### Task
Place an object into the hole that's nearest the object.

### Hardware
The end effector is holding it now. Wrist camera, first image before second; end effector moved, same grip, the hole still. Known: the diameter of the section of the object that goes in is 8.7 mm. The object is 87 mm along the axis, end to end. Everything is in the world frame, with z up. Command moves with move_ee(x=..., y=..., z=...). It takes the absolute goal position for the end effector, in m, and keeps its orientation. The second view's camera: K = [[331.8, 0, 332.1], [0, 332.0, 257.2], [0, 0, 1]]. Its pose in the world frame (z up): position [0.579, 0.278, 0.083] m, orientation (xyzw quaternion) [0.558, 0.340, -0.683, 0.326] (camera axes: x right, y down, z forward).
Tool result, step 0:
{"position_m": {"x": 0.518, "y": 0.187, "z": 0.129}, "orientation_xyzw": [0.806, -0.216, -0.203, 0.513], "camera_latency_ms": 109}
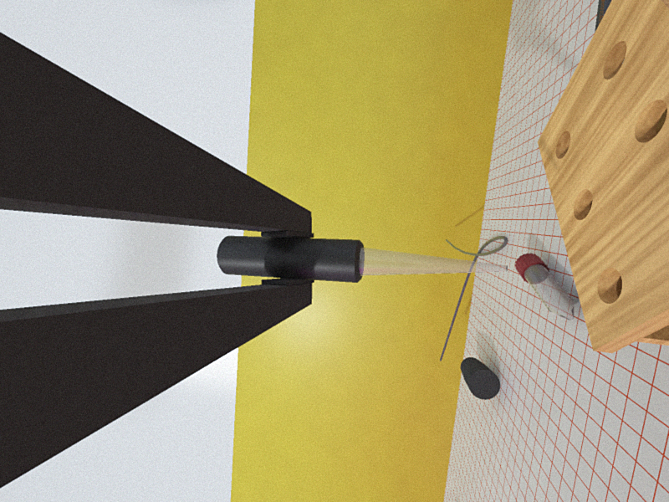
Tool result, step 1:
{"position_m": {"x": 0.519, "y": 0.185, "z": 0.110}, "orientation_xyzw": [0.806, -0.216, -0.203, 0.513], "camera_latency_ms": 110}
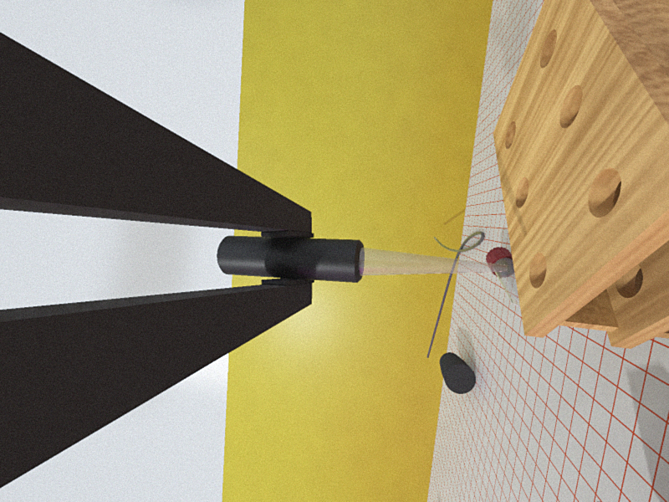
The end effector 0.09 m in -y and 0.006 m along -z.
move_ee(x=0.519, y=0.095, z=0.104)
